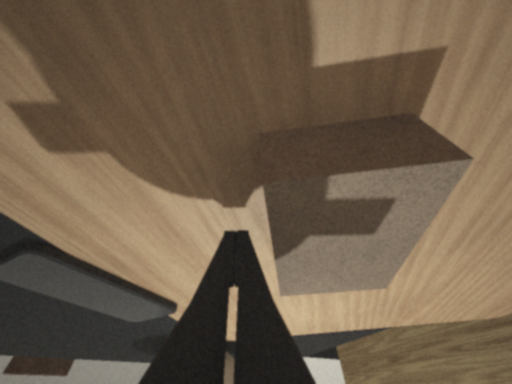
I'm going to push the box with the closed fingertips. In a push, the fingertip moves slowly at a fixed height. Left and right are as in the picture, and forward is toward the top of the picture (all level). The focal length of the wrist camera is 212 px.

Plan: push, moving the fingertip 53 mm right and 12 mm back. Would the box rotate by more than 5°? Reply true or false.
true

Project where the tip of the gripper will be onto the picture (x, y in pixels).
[326, 244]

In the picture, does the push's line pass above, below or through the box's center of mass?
Below it

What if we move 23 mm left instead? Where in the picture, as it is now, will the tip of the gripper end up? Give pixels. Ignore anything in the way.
[196, 234]

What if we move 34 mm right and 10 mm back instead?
[295, 242]

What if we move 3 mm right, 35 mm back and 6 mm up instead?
[244, 273]

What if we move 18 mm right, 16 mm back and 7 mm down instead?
[267, 239]

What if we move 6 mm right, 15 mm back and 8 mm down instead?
[249, 237]
